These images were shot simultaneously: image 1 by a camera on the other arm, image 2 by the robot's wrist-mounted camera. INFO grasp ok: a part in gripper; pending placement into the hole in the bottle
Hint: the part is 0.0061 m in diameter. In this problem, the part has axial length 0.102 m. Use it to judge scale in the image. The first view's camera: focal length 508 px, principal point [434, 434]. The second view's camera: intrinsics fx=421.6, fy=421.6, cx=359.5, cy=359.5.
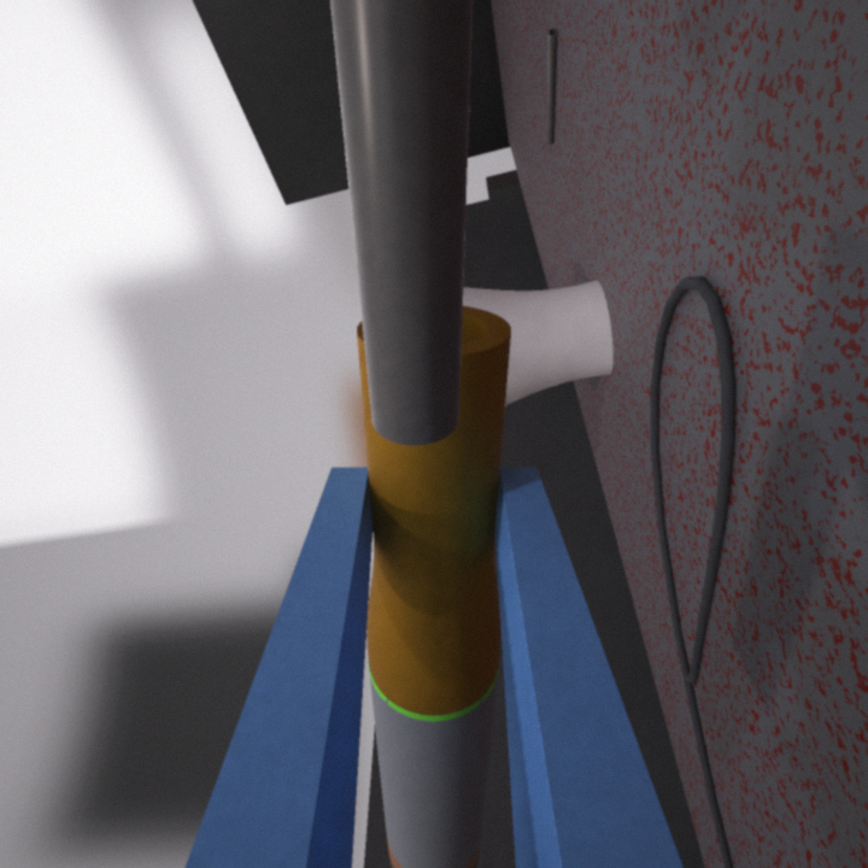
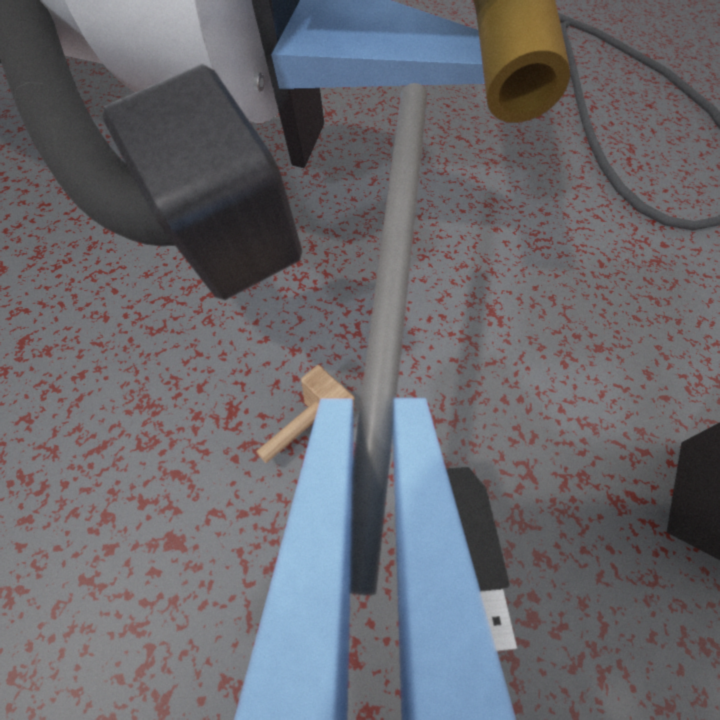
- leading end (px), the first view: [415, 417]
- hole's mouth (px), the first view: [433, 326]
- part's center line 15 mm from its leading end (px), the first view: [408, 187]
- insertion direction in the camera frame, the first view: [0.00, 0.85, 0.52]
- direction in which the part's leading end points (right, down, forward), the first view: [0.00, 0.78, 0.62]
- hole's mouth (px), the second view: [527, 89]
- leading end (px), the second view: [414, 95]
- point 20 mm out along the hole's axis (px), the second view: [538, 158]
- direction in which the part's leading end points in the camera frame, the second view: [0.13, -0.94, 0.32]
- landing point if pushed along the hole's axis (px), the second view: [413, 87]
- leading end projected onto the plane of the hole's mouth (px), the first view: [416, 448]

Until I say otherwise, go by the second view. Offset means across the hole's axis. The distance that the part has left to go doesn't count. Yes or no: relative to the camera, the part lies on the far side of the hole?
No

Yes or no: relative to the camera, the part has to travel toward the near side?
No

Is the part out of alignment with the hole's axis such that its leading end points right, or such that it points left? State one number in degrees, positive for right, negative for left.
7

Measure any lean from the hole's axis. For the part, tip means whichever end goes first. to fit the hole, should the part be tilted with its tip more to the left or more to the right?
left

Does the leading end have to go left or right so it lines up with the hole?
right

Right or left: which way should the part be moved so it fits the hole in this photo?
right

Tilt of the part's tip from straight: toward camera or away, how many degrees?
Away, 2°

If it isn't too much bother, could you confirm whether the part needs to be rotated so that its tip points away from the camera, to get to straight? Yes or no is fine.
No

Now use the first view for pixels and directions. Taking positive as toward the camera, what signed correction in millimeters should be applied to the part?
-26 mm

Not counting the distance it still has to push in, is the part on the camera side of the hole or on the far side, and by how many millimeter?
On the camera side, 26 mm.

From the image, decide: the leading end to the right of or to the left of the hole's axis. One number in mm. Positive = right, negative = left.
-2

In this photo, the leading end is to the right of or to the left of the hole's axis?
left

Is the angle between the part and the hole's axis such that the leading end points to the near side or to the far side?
far side

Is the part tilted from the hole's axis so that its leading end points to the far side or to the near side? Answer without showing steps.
far side
